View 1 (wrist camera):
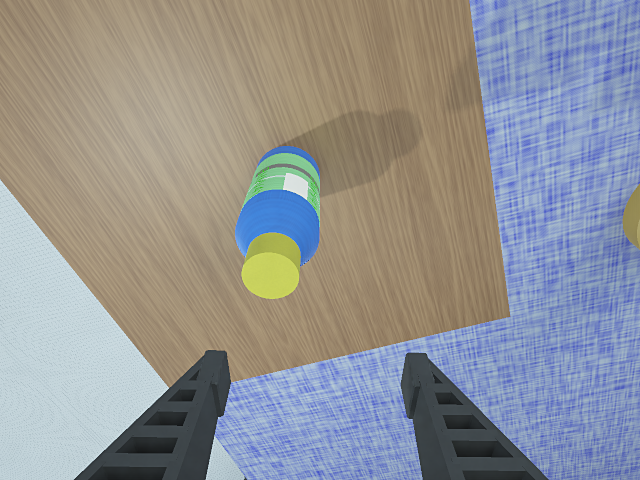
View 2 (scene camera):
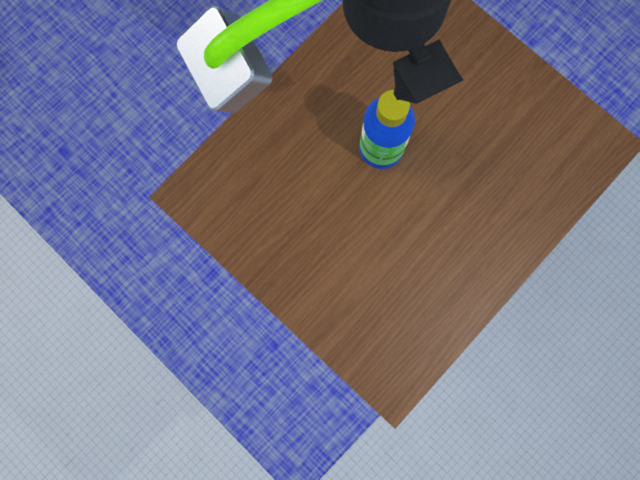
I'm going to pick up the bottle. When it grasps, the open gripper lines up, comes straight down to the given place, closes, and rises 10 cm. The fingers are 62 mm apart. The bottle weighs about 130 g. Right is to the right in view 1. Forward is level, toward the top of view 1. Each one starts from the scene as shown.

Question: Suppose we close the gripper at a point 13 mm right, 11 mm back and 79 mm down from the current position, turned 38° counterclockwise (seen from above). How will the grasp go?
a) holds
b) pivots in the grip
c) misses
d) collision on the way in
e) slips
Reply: c

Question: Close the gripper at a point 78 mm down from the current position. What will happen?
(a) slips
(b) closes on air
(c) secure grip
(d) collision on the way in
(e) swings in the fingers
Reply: d

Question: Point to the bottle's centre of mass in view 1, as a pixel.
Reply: (282, 209)

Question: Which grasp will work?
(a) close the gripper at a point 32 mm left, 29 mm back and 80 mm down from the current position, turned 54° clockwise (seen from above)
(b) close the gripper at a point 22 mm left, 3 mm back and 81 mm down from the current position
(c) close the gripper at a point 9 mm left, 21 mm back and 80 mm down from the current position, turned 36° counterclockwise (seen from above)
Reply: (b)

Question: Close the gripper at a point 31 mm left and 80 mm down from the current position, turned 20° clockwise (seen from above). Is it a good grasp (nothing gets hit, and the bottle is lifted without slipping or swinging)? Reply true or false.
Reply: true

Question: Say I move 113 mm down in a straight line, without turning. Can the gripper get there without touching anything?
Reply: No
